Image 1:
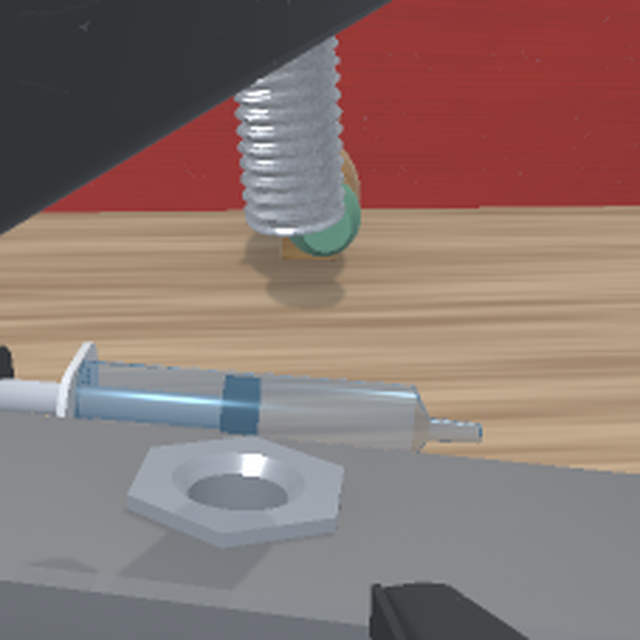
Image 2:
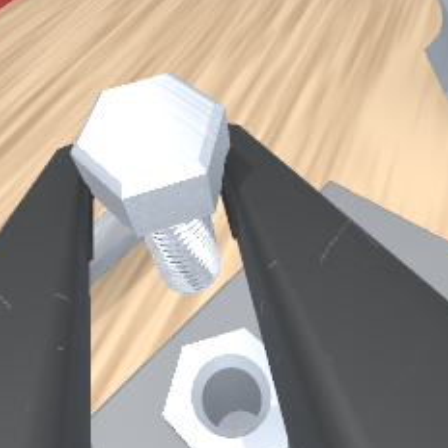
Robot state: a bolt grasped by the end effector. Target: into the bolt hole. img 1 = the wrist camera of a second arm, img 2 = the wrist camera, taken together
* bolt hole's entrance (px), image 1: [238, 480]
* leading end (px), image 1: [295, 217]
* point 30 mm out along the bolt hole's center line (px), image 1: [253, 237]
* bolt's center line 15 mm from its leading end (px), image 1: [286, 90]
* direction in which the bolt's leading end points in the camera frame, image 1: [0.13, 0.83, 0.54]
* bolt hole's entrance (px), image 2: [230, 393]
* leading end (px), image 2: [189, 264]
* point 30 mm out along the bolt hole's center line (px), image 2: [209, 308]
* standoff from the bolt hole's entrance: 30 mm
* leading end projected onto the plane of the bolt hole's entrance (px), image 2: [212, 350]
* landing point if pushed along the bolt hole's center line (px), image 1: [277, 454]
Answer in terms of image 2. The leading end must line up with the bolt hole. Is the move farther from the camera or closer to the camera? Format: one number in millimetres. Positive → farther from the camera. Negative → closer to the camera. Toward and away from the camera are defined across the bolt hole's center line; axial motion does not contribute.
-10
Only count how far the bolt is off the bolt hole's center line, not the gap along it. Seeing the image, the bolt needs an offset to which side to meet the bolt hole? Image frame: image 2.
The right
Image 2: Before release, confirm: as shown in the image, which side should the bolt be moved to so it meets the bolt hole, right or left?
Right
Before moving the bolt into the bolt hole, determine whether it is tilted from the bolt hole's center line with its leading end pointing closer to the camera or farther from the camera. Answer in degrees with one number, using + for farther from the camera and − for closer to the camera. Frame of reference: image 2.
11
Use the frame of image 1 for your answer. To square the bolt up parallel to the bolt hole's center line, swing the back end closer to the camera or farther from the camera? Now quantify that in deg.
farther, 9 degrees
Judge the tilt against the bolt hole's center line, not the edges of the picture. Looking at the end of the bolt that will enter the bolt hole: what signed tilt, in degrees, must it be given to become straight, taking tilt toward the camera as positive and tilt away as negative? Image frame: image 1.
9°
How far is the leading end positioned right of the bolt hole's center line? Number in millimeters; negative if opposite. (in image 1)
5
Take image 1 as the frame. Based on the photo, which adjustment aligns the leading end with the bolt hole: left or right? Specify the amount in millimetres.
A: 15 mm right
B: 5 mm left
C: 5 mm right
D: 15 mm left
B
